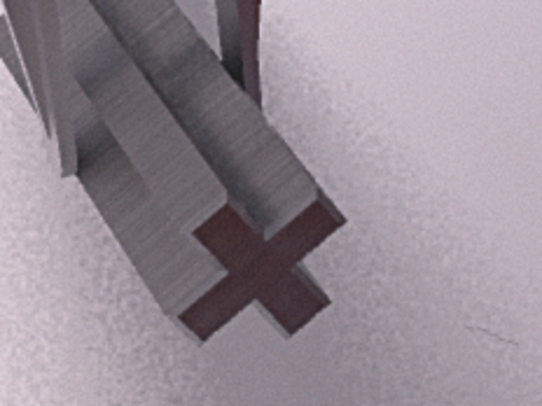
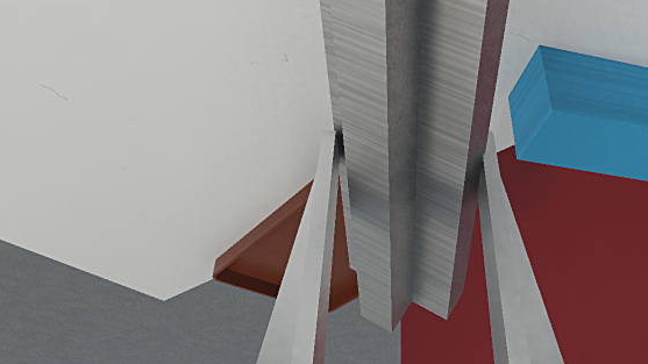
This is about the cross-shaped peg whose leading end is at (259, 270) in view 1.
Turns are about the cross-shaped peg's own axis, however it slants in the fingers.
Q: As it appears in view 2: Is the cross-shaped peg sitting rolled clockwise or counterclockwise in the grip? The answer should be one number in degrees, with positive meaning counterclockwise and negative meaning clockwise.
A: -30.7
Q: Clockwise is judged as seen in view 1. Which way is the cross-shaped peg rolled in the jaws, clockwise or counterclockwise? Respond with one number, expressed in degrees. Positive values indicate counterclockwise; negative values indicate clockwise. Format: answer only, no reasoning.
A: 30.7
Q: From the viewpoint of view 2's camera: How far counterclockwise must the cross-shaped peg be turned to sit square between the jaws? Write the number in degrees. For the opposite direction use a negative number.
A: 30.7
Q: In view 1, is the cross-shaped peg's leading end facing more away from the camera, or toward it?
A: Toward
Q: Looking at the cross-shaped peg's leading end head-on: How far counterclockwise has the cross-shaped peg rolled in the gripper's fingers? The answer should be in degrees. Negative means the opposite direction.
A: 30.7
